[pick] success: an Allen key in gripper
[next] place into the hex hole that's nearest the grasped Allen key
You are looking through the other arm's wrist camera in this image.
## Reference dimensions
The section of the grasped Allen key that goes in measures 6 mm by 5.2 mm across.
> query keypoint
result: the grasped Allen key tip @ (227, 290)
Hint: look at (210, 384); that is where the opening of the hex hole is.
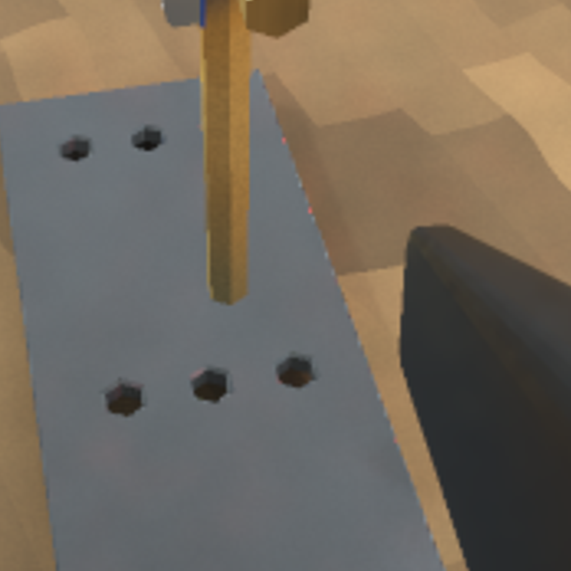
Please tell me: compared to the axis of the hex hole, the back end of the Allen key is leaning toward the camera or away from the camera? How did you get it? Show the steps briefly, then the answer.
Tip at (227, 290)
30 mm back along its center line: (225, 144)
If it were straight, that would be at (230, 132)
The difference has a component of 12.1 px toward the camera
At about 5.47 px/mm, that's 12.1 / 5.47 = 2.2 mm
Its back end leans asin(2.2 / 30) = 4° that way, so its tip points away from the camera
Answer: Toward
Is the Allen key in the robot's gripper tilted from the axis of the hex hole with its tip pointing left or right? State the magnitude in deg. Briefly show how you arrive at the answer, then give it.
Tip at (227, 290)
30 mm back along its center line: (225, 144)
If it were straight, that would be at (230, 132)
The difference has a component of 4.8 px left
At about 8.14 px/mm, that's 4.8 / 8.14 = 0.6 mm
Its back end leans asin(0.6 / 30) = 1° that way, so its tip points right
Answer: Right, 1°
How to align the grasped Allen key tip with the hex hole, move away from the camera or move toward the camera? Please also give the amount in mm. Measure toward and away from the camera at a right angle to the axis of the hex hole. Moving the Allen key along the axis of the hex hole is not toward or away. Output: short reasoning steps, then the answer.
Tip at (227, 290), hex hole at (210, 384)
Gap along the axis ≈ 18.0 mm
Pushed straight in, it lands at (225, 366)
Its miss has a component of 17.4 px away from the camera
Scale that way ≈ 5.27 px/mm
Offset = 17.4 / 5.27 = 3.3 mm
Answer: Toward, 3.3 mm
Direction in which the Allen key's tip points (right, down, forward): [0.05, 0.61, 0.79]
